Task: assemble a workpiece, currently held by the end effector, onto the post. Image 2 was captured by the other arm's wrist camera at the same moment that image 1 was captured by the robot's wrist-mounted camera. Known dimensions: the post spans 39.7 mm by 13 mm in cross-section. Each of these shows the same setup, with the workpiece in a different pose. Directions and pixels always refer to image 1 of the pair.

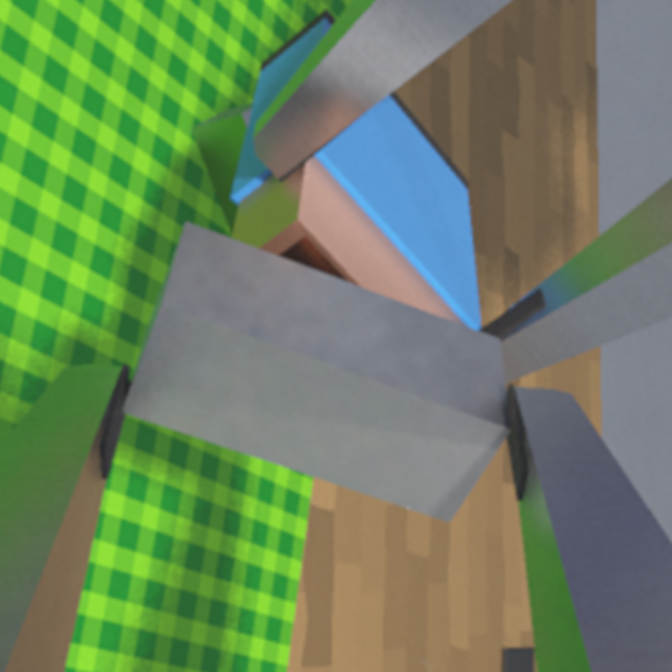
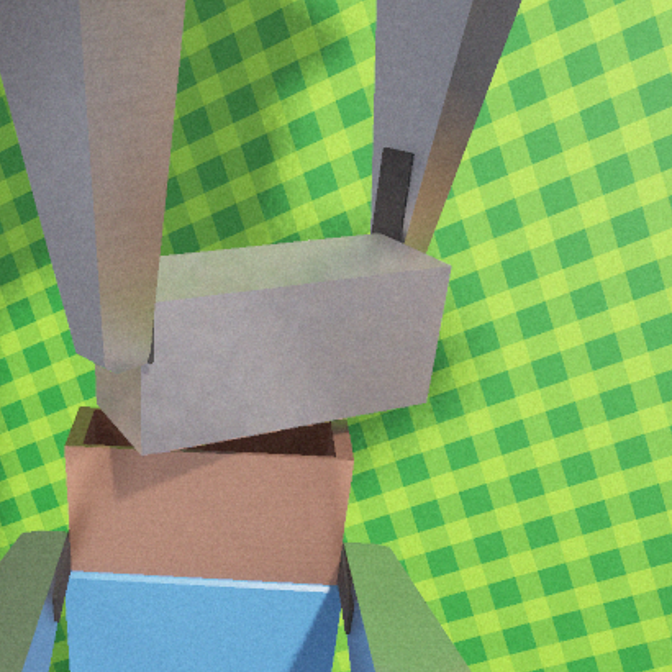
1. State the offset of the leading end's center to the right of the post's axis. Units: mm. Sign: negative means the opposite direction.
-4.6

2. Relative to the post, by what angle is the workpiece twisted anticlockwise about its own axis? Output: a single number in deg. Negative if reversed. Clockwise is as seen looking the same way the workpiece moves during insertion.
28

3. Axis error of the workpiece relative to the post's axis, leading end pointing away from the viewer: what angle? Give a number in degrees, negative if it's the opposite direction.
0

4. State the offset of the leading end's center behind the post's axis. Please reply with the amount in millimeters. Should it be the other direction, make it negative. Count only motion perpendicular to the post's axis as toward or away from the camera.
-5.5

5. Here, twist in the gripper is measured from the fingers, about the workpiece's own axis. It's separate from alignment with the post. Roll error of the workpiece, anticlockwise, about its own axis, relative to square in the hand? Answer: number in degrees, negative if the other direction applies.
-19

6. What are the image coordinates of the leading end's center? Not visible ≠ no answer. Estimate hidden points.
(323, 330)

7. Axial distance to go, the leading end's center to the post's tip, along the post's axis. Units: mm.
4.6 mm

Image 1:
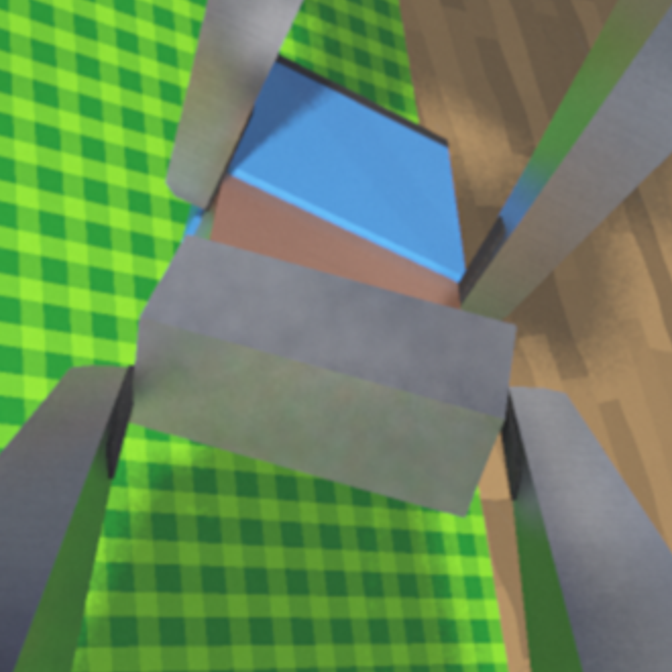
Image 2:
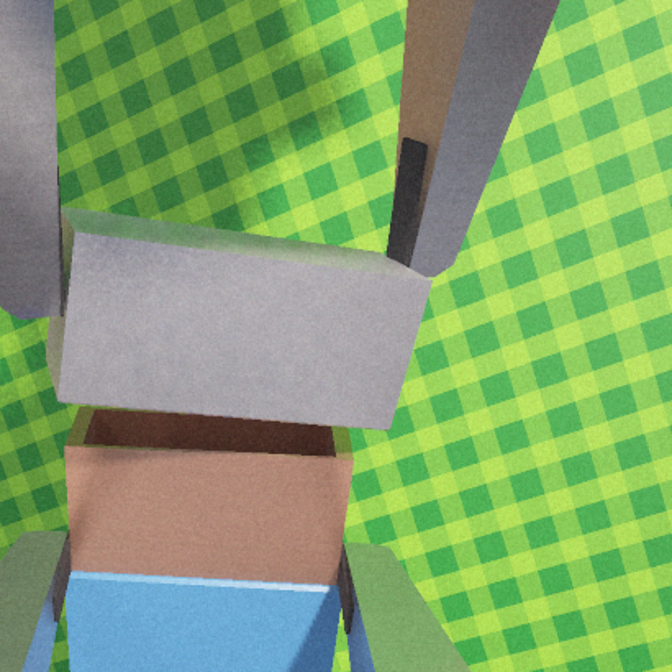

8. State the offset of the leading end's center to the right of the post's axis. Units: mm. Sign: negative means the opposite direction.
2.3

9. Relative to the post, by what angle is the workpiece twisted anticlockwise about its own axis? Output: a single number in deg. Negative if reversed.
16

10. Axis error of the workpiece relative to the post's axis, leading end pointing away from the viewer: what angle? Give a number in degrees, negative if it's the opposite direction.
-3

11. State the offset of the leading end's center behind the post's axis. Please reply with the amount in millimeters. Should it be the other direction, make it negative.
-6.5

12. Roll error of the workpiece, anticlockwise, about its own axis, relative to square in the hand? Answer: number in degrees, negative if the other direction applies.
-9

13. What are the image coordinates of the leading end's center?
(338, 329)

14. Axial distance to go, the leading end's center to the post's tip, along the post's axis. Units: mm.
8.6 mm
